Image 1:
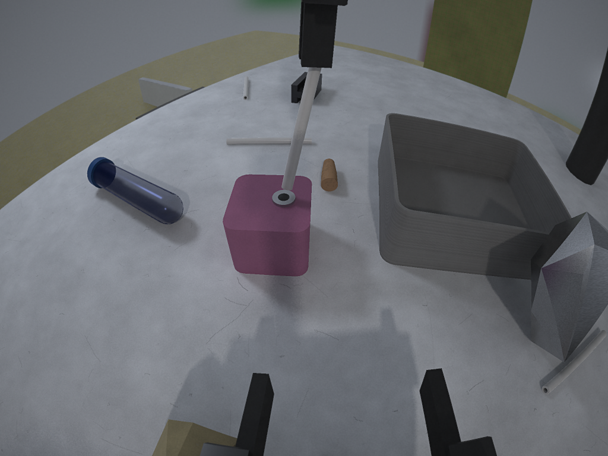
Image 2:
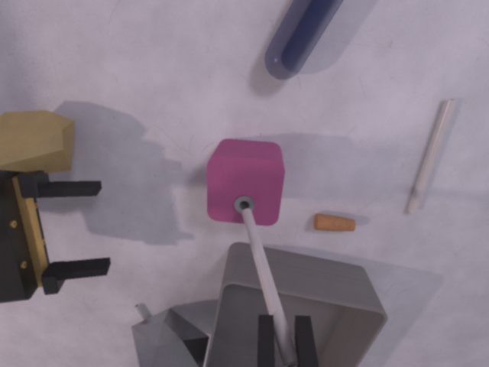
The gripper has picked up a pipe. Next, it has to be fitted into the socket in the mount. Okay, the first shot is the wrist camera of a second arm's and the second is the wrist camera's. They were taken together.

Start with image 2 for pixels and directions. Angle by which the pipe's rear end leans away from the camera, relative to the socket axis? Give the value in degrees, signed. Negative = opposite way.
11

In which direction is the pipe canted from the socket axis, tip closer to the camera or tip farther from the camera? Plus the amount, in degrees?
Closer, 11 degrees

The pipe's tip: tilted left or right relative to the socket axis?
Left

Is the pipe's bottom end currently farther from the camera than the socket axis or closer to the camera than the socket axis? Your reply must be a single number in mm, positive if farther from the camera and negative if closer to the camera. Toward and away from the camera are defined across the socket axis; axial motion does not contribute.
1.8

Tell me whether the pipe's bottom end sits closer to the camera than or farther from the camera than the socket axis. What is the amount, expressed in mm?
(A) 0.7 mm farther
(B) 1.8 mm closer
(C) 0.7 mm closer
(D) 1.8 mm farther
D

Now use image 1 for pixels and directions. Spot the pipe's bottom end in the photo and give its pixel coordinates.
(286, 187)

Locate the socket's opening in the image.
(283, 197)

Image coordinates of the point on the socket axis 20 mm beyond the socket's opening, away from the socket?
(282, 171)

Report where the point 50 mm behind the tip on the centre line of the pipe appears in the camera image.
(304, 111)

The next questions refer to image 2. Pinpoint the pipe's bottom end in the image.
(246, 212)

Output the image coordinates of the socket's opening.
(244, 205)

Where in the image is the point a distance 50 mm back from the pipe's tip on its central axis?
(264, 272)

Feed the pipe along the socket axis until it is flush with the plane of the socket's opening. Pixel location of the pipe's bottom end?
(247, 208)

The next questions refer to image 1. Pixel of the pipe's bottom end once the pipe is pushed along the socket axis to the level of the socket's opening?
(287, 194)

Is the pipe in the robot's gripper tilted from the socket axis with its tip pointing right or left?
Left

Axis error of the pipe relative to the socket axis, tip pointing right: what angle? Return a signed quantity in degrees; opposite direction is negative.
-13

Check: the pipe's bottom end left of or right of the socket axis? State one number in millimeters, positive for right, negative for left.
2.2
